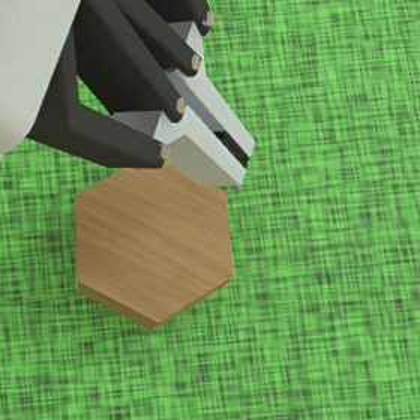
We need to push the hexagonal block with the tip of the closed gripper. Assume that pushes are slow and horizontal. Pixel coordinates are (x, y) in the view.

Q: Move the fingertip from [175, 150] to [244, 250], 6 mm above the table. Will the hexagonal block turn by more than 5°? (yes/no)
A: yes
